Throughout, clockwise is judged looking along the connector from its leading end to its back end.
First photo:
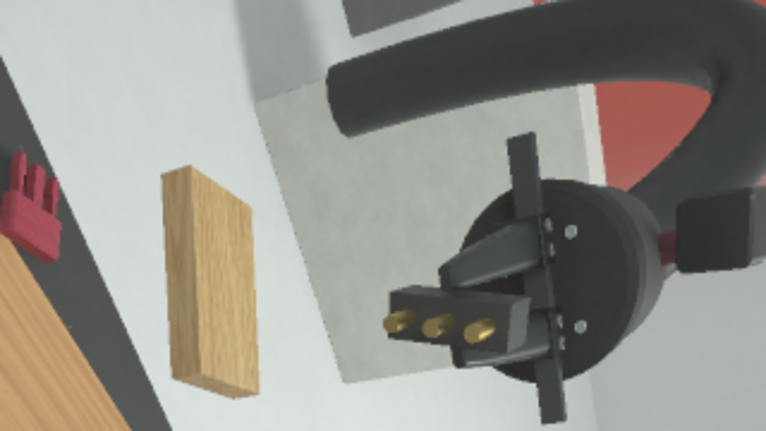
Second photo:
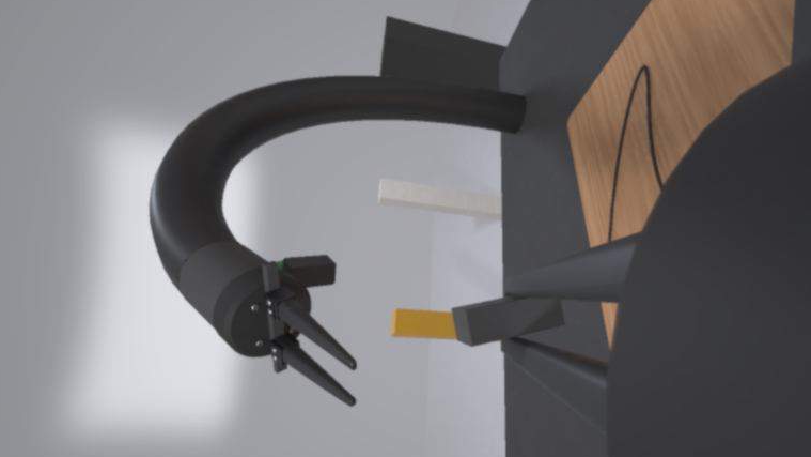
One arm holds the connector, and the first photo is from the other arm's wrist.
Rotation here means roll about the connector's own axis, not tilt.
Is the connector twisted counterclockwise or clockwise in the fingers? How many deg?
Clockwise, 15°
